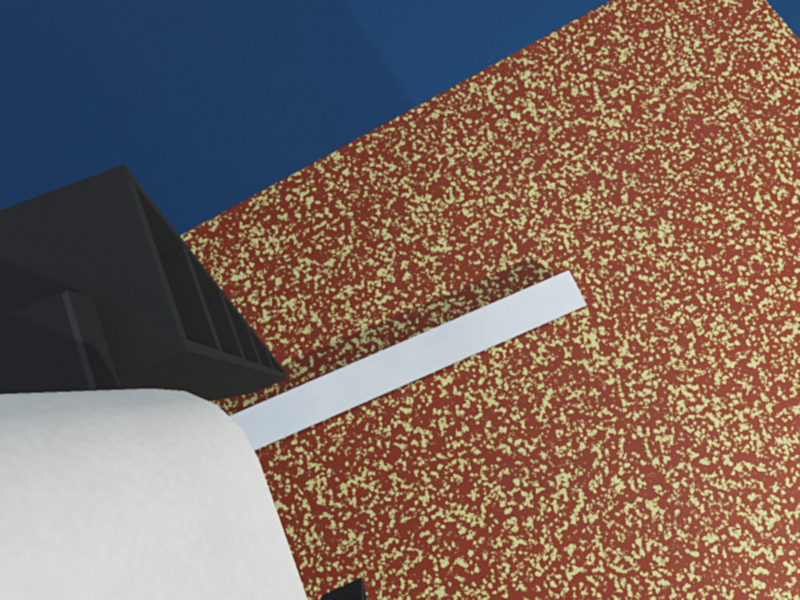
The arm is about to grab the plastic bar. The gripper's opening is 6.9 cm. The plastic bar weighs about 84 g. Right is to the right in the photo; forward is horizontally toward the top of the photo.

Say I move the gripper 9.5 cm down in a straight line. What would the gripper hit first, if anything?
Nothing
